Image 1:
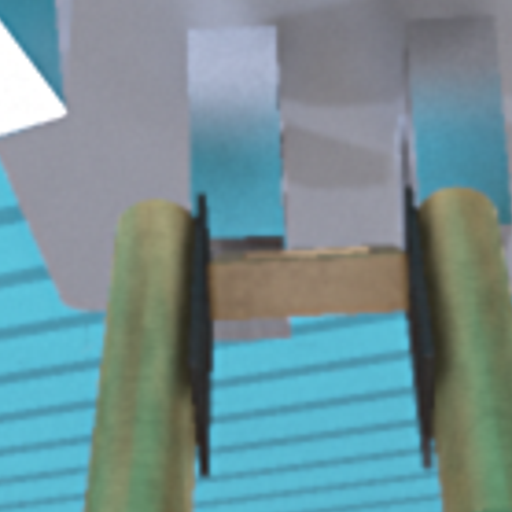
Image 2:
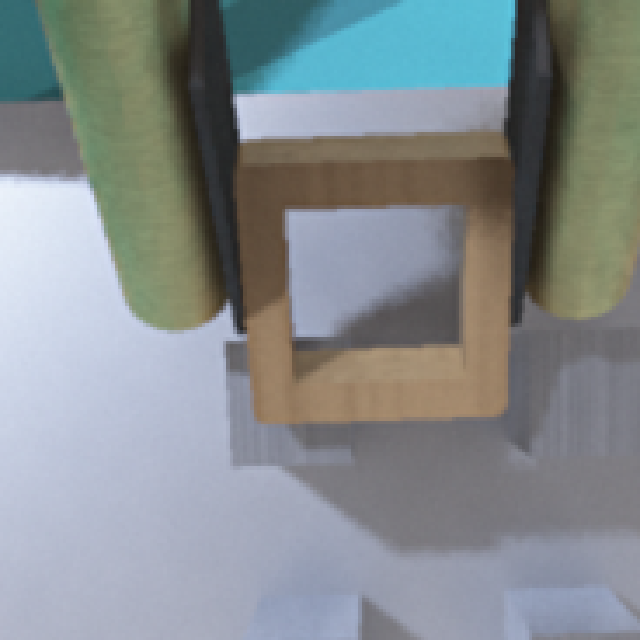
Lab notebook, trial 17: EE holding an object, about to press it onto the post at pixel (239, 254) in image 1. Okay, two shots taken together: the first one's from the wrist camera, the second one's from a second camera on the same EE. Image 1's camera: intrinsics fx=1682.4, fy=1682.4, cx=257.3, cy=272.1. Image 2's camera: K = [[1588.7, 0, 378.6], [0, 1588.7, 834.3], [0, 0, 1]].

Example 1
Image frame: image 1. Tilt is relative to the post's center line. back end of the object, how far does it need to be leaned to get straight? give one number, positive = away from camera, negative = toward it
-24°
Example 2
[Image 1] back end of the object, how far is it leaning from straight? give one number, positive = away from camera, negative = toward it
+24°
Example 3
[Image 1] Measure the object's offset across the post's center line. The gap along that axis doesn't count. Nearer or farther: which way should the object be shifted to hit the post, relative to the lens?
Farther
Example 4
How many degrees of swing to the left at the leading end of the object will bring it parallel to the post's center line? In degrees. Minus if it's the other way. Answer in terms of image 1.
-1
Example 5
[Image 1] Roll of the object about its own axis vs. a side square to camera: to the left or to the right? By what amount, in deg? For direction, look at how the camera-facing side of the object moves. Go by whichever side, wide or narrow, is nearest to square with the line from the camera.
0 deg
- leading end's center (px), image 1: (306, 252)
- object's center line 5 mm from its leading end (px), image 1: (309, 299)
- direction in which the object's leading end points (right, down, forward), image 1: [-0.05, -1.00, -0.05]
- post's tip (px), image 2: (289, 402)
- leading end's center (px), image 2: (375, 266)
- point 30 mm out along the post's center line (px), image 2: (266, 420)
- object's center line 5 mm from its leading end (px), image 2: (377, 292)
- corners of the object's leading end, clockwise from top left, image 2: (236, 137), (507, 128), (500, 382), (256, 391)
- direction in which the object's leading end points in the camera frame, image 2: [-0.03, -0.66, 0.75]
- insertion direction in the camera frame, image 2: [-0.01, -0.30, 0.95]
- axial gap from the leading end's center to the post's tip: 4 mm
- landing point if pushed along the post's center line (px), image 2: (375, 269)
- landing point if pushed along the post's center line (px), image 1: (304, 215)
